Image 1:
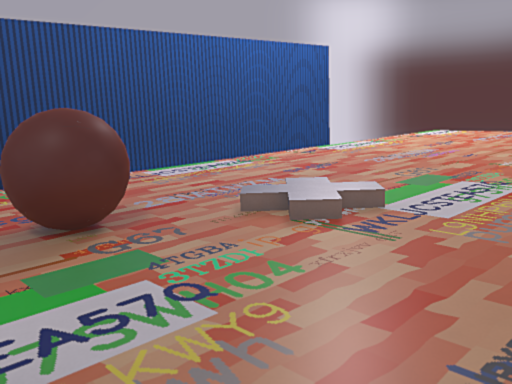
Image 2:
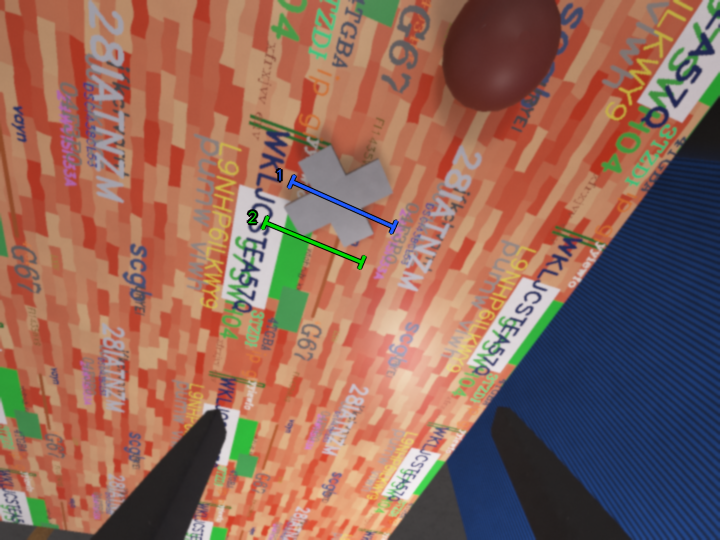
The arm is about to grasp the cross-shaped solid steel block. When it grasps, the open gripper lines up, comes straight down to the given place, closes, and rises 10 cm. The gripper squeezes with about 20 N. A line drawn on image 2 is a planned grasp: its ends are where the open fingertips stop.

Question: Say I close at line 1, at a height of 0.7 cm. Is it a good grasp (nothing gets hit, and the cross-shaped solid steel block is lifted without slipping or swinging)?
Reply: Yes
